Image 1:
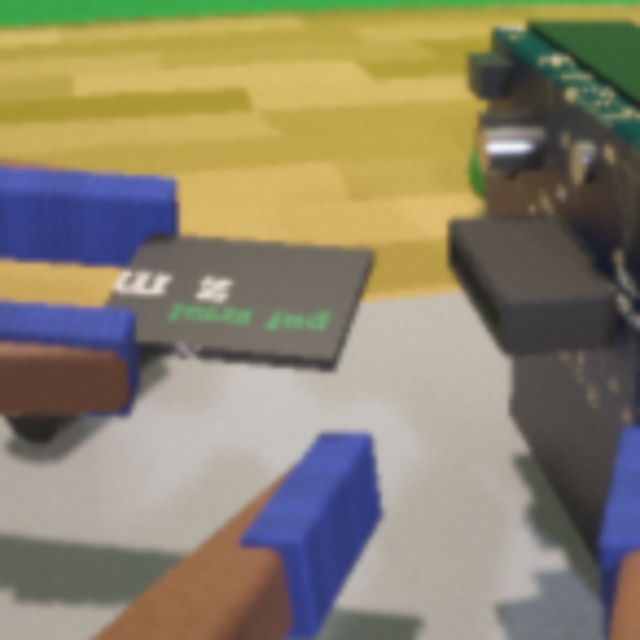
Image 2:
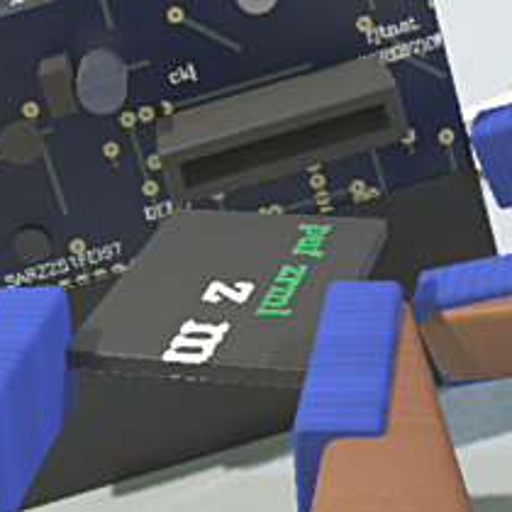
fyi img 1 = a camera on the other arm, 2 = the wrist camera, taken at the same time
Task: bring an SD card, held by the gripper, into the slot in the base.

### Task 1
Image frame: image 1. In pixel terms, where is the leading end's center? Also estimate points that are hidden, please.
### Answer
[356, 307]
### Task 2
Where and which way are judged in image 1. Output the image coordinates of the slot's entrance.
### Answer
[472, 283]
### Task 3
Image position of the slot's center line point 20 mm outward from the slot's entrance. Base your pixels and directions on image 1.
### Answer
[312, 294]
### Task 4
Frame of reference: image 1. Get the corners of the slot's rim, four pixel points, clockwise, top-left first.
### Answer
[450, 235], [499, 311], [498, 337], [449, 259]
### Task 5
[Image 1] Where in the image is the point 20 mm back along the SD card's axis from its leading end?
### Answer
[204, 294]
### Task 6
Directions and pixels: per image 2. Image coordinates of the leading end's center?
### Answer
[279, 221]
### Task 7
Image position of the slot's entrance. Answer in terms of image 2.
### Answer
[285, 145]
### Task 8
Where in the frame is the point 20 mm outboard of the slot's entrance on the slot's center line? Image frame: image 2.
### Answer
[302, 203]
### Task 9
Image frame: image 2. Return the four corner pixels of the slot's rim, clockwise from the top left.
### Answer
[177, 163], [384, 102], [391, 128], [185, 189]
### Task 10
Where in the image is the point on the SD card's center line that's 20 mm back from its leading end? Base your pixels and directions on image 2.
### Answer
[224, 308]
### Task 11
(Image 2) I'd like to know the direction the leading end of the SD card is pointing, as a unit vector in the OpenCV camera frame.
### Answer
[0.26, -0.36, 0.90]
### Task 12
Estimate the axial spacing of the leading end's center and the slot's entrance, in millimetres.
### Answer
14.2
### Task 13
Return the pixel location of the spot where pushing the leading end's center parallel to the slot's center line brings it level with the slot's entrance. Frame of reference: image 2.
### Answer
[268, 179]
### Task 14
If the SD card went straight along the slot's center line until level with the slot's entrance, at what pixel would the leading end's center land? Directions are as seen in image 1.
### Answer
[466, 299]
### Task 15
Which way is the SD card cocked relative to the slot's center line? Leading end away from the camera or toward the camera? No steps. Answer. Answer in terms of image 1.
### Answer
toward
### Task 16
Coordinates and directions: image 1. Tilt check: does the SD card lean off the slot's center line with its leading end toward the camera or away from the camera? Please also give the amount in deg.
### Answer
20° toward
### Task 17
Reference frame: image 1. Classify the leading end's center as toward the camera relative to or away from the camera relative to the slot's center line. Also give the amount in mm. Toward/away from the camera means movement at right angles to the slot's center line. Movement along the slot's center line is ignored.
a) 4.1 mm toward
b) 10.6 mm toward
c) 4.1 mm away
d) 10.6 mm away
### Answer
c
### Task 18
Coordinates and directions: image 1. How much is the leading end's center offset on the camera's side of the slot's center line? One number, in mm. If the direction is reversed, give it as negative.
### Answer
-4.1
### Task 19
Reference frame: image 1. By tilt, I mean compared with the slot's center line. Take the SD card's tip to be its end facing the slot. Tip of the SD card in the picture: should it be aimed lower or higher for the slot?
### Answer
higher
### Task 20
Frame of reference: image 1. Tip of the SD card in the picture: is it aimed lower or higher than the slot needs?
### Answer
lower
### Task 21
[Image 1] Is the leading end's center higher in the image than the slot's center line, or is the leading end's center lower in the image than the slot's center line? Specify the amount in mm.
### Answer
2.0 mm lower
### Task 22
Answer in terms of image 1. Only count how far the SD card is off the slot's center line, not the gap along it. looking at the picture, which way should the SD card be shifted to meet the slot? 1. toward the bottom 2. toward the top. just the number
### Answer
2
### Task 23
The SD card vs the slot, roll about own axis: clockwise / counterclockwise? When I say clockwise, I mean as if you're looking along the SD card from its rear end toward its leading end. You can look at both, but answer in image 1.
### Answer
clockwise
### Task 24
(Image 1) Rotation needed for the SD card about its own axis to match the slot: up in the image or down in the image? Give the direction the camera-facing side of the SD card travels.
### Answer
up
